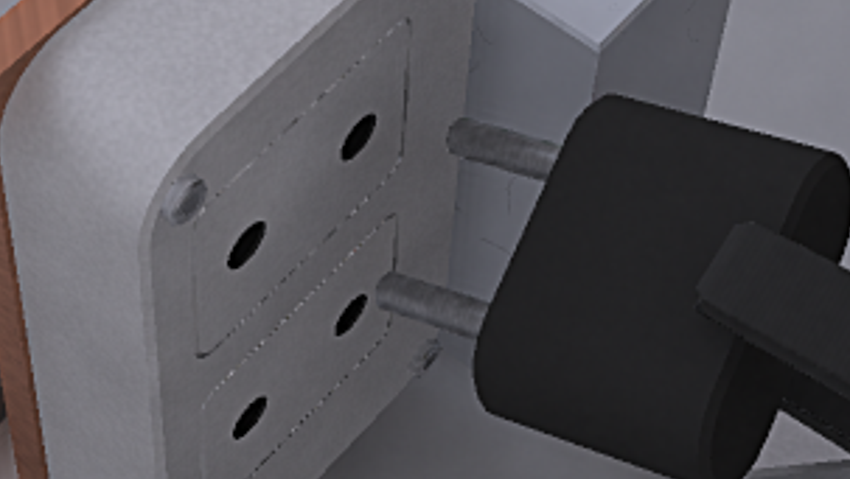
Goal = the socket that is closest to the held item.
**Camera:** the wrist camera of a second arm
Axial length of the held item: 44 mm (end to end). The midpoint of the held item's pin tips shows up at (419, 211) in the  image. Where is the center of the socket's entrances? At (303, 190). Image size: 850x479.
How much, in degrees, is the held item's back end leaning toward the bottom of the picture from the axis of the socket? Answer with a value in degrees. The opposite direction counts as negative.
-15

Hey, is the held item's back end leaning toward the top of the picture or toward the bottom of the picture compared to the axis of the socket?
Up

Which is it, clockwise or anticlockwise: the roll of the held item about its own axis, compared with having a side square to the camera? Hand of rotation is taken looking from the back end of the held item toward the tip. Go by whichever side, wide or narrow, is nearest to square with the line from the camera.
Clockwise

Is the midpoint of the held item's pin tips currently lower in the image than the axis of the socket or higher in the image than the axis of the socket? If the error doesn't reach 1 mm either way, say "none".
Higher

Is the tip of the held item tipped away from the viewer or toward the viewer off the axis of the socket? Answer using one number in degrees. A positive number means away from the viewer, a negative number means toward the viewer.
13

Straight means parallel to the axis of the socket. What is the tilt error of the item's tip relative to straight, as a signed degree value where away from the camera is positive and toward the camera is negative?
+13°

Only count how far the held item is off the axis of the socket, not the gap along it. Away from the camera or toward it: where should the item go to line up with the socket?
Toward it

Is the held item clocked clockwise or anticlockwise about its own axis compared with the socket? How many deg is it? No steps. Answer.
Anticlockwise, 21°

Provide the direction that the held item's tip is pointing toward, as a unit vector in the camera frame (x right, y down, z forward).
[-0.80, -0.24, 0.55]

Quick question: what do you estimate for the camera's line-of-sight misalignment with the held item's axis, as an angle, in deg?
60°

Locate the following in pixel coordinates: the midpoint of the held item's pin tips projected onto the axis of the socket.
(383, 246)

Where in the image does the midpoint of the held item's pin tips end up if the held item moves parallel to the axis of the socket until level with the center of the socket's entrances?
(339, 156)
